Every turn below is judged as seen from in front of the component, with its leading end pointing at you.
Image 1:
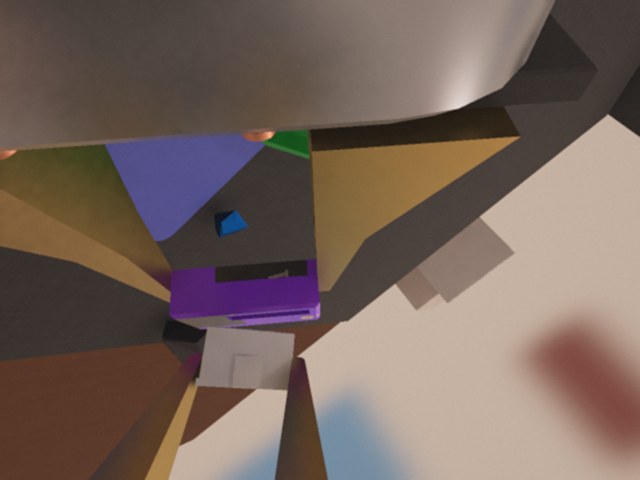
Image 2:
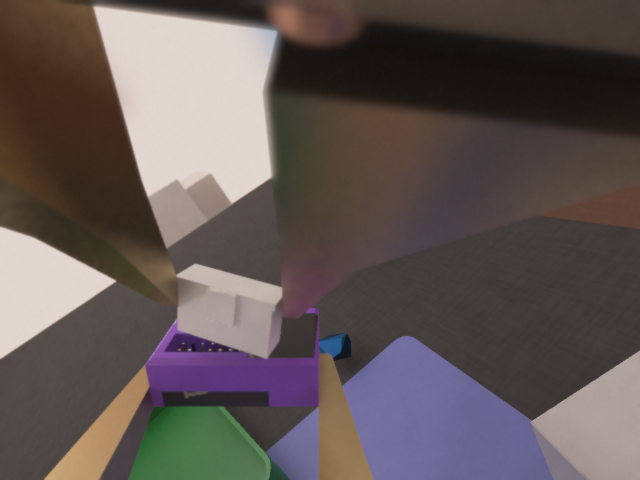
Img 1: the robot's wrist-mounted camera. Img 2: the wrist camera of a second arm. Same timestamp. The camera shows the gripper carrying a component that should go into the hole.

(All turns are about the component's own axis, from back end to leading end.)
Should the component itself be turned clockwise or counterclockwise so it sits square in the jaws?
Clockwise

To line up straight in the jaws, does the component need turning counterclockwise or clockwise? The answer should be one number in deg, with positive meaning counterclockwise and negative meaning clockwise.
-17
